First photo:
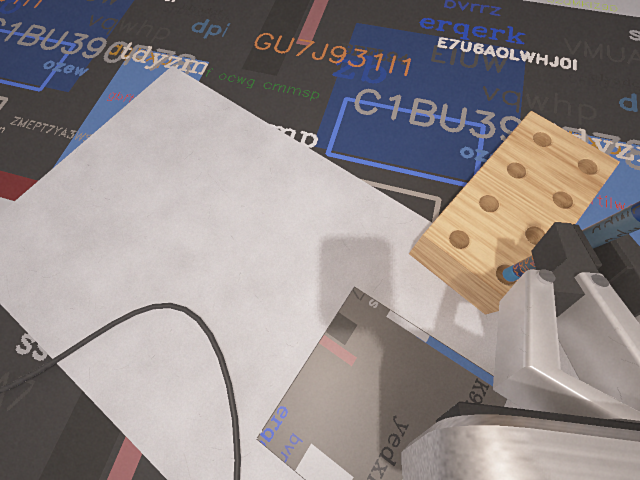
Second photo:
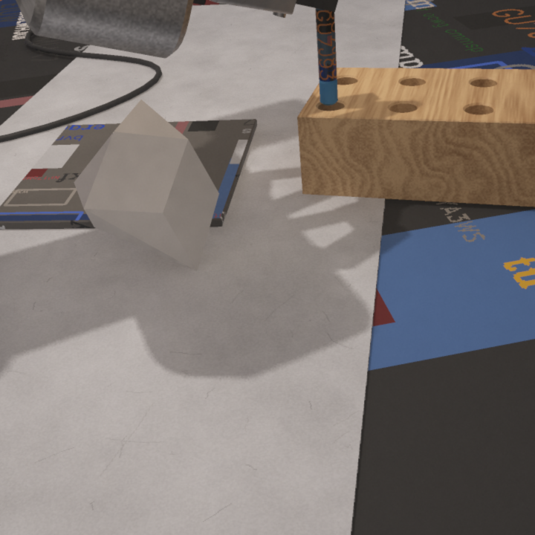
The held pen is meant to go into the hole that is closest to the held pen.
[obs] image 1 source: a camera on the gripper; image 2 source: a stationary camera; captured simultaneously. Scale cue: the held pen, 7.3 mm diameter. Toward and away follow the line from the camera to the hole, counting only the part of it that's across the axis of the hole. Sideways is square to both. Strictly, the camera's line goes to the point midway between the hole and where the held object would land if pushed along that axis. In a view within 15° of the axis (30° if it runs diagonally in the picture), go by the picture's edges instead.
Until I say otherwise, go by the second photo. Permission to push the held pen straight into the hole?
Yes. It's lined up and straight, so guide it straight in.
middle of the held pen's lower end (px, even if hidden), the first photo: (508, 275)
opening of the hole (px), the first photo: (507, 274)
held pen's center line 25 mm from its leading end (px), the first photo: (538, 261)
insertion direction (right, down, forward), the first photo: [0.04, 0.34, 0.94]
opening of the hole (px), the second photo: (331, 105)
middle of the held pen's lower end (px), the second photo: (329, 102)
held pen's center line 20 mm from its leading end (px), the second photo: (326, 54)
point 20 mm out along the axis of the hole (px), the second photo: (328, 57)
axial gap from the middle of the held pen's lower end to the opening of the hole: 1 mm
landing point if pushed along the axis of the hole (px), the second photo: (329, 105)
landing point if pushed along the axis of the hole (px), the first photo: (507, 275)
